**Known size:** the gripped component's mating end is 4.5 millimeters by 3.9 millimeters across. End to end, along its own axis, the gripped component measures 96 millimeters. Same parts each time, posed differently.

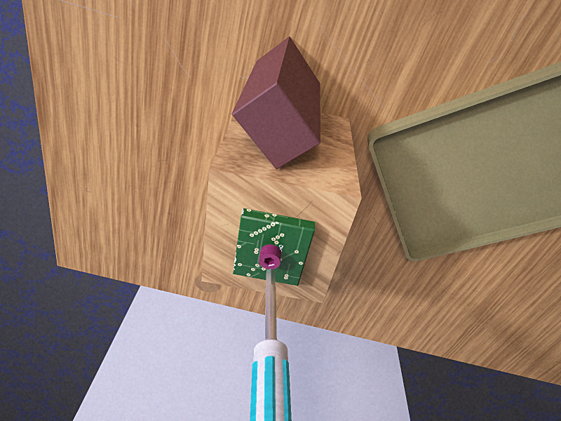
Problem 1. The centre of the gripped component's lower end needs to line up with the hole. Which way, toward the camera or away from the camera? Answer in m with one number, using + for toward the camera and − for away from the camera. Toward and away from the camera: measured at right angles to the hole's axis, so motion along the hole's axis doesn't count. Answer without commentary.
0.000

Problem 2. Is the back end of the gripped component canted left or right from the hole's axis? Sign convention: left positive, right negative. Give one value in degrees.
-6

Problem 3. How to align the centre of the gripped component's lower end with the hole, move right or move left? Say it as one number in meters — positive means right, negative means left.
-0.001

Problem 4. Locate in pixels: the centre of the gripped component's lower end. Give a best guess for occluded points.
x=270, y=271

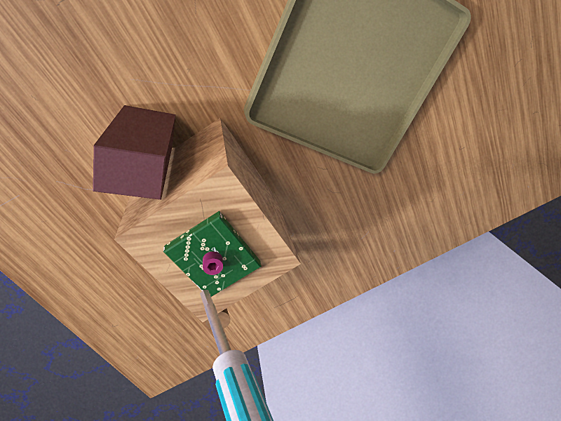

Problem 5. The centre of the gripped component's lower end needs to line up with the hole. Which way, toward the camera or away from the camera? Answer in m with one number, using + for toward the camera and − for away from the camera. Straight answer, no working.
-0.001

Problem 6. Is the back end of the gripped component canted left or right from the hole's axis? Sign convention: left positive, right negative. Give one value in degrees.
-12

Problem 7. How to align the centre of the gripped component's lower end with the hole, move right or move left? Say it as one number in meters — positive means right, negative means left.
0.004

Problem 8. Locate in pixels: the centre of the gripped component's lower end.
x=204, y=292

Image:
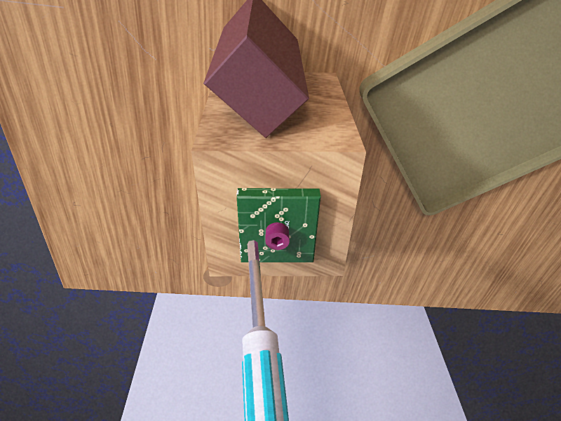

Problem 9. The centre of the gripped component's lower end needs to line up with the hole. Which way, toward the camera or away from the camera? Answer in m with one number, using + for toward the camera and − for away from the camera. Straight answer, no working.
0.000

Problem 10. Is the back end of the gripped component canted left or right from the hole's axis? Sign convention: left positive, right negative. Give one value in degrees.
-6

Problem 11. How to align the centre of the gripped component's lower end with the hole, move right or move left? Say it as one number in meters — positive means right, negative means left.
0.010

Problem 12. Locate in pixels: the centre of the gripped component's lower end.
x=252, y=242

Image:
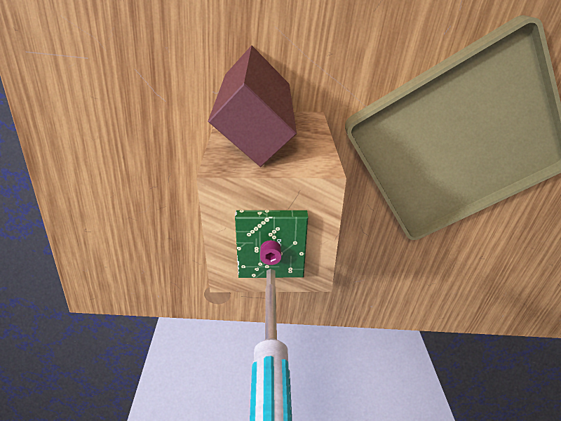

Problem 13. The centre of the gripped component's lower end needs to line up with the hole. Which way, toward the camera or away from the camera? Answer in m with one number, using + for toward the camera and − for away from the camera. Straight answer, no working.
0.000

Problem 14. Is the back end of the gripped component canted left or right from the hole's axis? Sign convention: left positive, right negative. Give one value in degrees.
0

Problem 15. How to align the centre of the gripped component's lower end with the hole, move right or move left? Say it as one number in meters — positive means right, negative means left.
0.000

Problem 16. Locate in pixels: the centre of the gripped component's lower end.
x=270, y=271

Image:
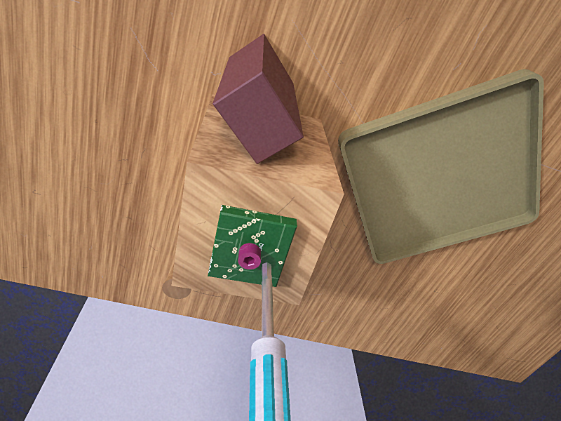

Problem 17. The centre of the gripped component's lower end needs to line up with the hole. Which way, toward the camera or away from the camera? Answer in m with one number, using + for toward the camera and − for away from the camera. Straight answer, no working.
0.002

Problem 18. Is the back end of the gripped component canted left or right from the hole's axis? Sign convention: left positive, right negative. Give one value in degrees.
-1

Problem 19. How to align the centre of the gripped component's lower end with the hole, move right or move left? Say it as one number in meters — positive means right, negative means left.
-0.008

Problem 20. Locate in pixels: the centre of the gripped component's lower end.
x=266, y=265

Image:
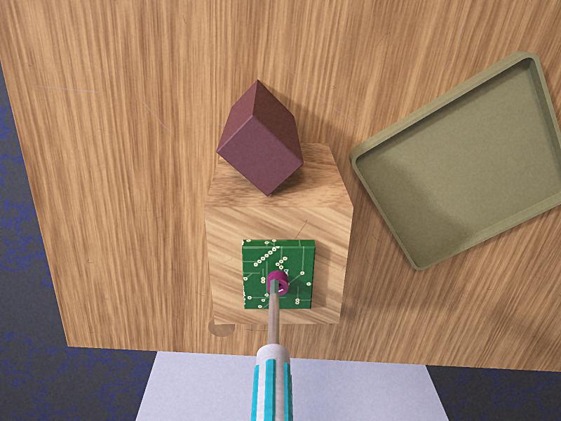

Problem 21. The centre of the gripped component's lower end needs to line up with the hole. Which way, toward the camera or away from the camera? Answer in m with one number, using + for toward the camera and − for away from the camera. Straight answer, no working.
-0.004

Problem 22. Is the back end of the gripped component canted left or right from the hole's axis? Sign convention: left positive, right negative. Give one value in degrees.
1

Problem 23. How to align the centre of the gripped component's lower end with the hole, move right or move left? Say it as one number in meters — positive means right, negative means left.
0.001

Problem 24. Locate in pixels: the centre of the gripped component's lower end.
x=274, y=282
